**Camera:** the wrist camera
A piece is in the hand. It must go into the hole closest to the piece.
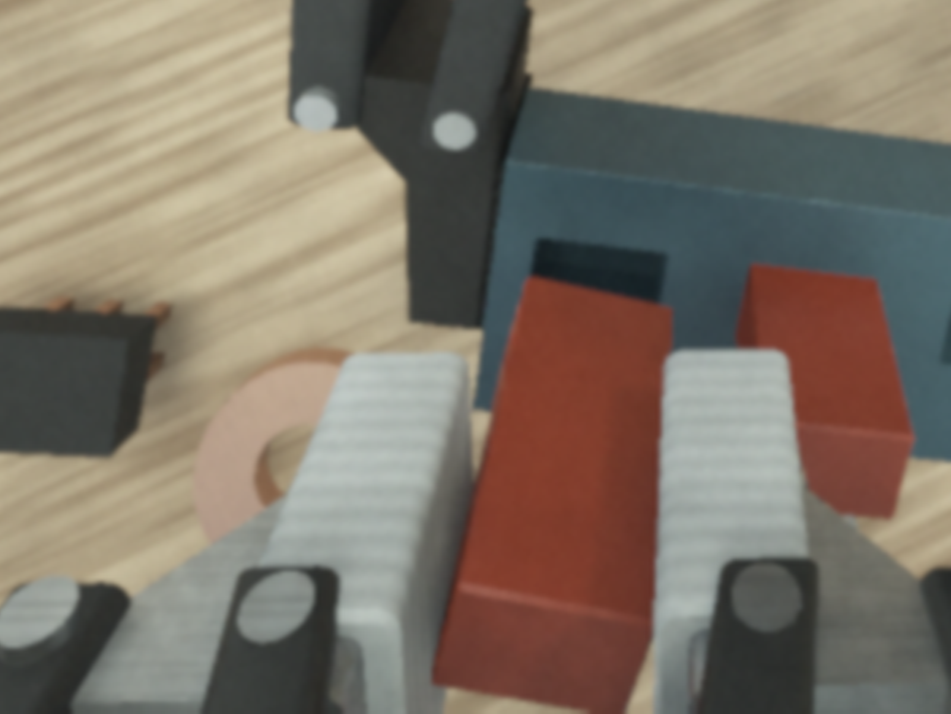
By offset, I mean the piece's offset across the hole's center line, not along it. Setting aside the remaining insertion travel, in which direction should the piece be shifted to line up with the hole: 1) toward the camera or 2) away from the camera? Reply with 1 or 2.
2

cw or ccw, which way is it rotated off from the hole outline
cw

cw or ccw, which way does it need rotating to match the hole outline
ccw

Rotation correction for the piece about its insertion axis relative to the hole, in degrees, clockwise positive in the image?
-7

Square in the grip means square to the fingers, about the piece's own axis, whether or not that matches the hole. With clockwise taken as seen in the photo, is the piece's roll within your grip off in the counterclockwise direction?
No

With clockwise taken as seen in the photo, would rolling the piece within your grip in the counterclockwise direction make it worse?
No

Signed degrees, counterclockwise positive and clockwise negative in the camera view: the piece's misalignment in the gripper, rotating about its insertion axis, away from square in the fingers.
-15°

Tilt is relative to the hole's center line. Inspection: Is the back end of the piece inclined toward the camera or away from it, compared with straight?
The back end is inclined 2° away from the camera.

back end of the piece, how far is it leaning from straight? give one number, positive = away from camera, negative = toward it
+2°

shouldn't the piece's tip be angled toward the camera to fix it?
no
